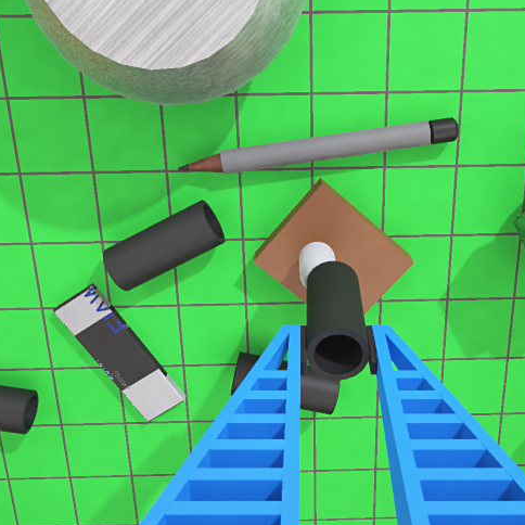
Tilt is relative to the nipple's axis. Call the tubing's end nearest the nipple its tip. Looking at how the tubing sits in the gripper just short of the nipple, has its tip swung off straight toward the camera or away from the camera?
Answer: Its tip has swung 8° toward the camera.
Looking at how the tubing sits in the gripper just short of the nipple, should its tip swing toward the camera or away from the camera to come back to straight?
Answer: Its tip should swing 8° away from the camera.
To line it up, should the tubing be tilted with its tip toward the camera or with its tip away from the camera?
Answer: Tilt it 8° with its tip away from the camera.
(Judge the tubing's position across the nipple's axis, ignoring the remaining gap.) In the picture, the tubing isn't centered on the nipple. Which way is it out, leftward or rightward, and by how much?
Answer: Rightward, 4 mm
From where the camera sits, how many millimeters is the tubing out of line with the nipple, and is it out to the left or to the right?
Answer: 4 mm, to the right
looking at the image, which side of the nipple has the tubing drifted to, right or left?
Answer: right
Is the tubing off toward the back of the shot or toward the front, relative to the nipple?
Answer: Toward the back
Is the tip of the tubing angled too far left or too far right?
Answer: Too far right
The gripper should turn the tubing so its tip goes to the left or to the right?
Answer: So the tip goes to the left.
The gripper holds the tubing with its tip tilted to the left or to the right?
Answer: The tip is tilted to the right.
